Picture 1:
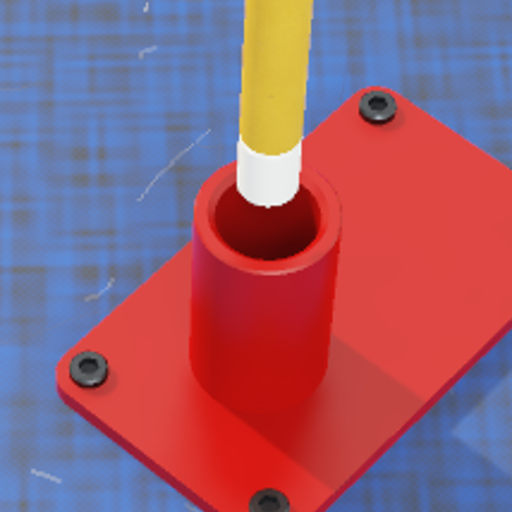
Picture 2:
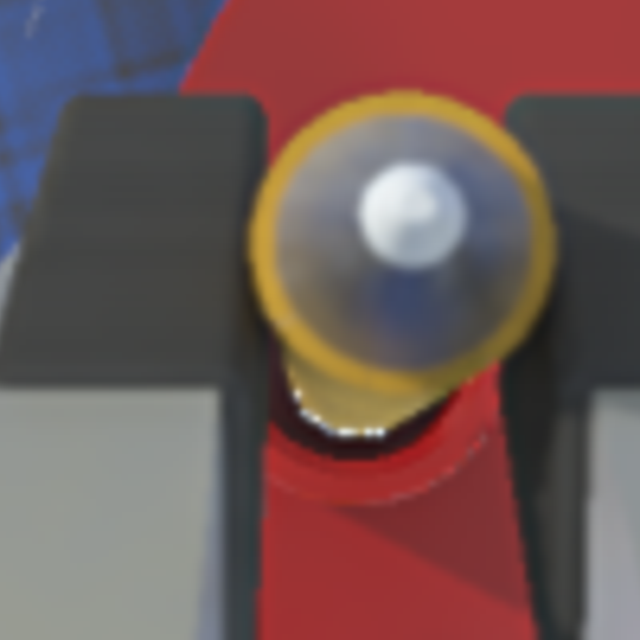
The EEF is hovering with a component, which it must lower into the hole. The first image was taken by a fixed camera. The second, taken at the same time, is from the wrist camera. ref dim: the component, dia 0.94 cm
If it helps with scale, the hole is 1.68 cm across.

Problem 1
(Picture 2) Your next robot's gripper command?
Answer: It's lined up and straight, so slide it straight in.
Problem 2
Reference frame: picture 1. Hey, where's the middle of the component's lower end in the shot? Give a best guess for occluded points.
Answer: x=267, y=185
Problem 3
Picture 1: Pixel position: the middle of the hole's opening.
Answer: x=268, y=212
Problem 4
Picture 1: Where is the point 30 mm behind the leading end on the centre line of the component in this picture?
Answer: x=275, y=59
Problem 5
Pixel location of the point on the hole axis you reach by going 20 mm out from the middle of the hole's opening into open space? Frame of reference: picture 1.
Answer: x=273, y=133
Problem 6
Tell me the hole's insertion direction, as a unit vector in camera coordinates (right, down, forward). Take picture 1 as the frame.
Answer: [0.03, 0.56, 0.83]
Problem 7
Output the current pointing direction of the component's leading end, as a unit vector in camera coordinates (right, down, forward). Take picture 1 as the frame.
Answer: [0.03, 0.56, 0.83]
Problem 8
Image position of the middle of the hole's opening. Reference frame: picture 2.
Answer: x=356, y=346
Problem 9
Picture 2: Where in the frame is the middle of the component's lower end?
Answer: x=357, y=368
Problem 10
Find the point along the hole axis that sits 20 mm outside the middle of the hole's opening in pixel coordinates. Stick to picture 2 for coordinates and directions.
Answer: x=360, y=335
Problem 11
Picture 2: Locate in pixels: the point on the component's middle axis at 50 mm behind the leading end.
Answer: x=368, y=338
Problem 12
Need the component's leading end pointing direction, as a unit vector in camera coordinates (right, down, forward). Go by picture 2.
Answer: [0.00, 0.11, 0.99]
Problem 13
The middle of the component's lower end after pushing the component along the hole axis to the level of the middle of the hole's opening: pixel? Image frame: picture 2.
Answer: x=355, y=372
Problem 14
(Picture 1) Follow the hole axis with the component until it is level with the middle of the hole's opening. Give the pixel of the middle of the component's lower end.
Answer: x=265, y=222
